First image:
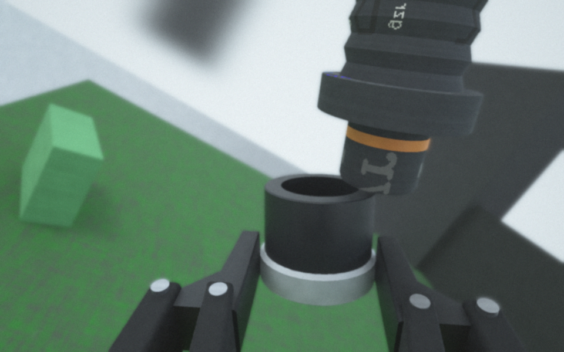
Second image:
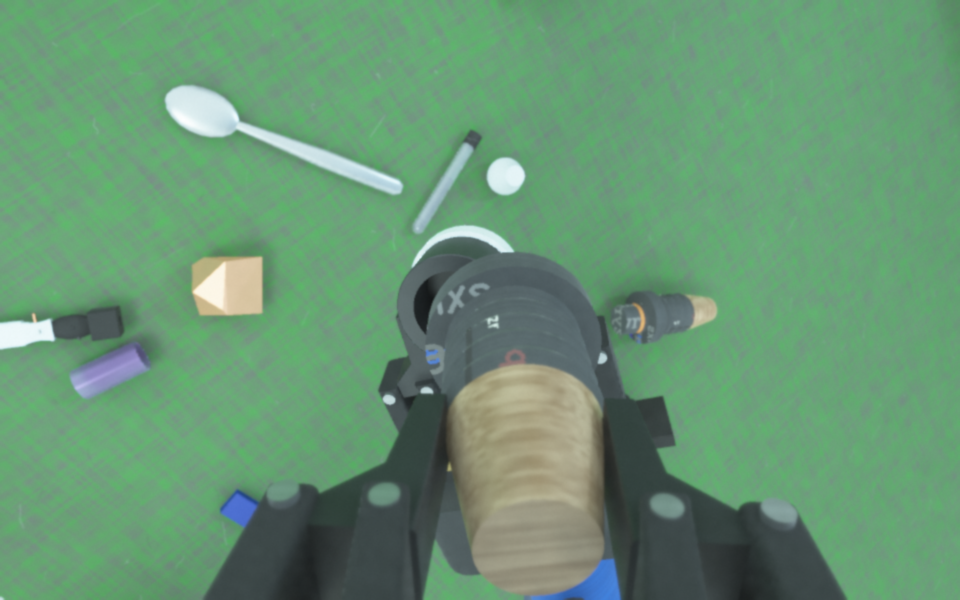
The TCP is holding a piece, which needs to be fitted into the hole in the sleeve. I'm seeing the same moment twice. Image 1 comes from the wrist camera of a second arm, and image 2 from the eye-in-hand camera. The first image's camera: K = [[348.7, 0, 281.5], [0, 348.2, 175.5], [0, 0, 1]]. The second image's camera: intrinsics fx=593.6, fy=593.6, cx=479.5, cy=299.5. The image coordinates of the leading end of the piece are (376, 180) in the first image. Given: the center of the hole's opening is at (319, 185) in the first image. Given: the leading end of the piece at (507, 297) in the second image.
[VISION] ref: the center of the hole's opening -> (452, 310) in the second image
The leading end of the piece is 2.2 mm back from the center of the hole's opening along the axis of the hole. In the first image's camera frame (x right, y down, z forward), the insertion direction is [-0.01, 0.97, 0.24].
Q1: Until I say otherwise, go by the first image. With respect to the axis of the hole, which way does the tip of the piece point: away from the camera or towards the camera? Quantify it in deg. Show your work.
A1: If it were straight, the piece would be seen about 76° from end-on
It's seen about 71° from end-on
Its tail end leans 76 - 71 = 5° towards the camera, so its tip points away from the camera
=> Away, 5°

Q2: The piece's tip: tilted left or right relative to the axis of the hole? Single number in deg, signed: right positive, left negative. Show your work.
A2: Tip at (376, 180)
50 mm back along its center line: (415, 7)
If it were straight, that would be at (389, 10)
The difference has a component of 23.6 px right
At about 3.79 px/mm, that's 23.6 / 3.79 = 6.2 mm
Its tail end leans asin(6.2 / 50) = 7° that way, so its tip points left
=> -7
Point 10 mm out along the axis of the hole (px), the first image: (320, 155)
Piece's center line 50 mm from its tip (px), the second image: (518, 391)
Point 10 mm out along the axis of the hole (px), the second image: (446, 322)
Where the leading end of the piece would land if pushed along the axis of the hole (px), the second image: (507, 294)
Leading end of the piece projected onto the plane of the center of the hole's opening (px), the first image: (375, 187)
